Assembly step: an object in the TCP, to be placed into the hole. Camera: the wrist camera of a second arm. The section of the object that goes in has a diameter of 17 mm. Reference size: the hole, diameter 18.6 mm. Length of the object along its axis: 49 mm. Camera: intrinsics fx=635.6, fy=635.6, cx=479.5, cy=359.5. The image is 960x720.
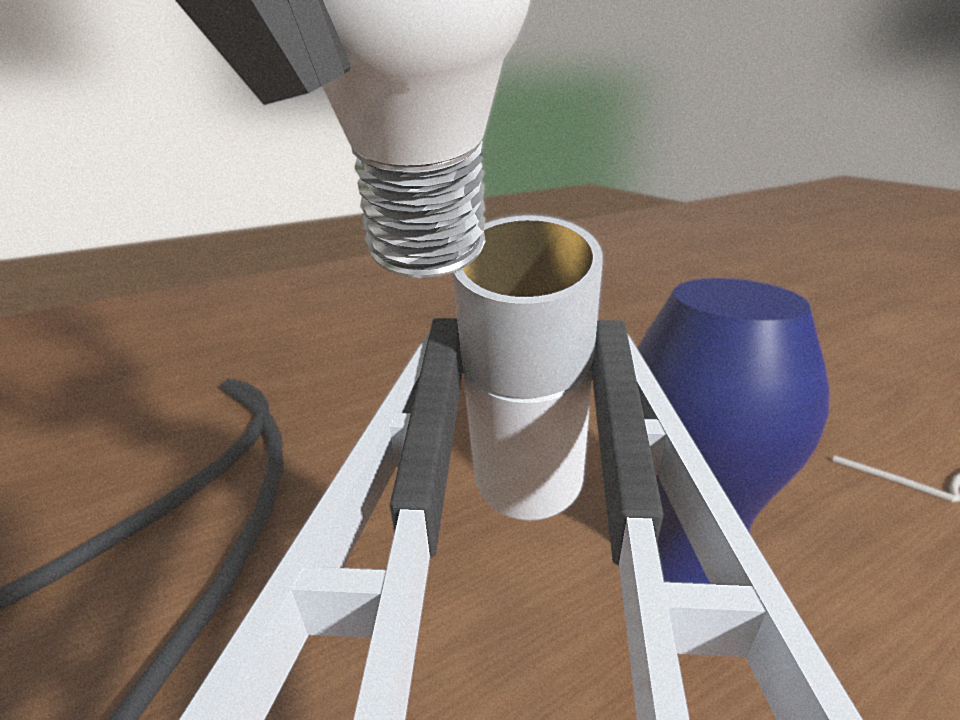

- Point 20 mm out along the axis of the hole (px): (524, 115)
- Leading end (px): (426, 244)
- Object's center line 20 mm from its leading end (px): (414, 107)

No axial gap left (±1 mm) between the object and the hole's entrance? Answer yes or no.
Yes

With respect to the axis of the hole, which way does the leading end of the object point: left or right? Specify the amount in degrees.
2° left

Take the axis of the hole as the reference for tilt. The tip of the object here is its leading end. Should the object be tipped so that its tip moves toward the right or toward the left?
Its tip should move toward the right.
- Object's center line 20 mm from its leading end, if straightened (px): (407, 106)

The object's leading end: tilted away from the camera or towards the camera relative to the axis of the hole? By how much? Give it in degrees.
1° away

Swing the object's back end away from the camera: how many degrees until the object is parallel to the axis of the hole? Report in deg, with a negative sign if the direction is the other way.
1
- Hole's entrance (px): (526, 255)
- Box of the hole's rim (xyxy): [461, 220, 592, 297]
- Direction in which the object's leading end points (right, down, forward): [0.02, 0.70, 0.71]

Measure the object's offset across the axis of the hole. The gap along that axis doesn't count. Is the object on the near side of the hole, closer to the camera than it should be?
No
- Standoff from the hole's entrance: 1.0 mm
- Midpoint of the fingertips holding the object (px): (407, 31)
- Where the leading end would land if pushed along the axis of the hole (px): (427, 250)
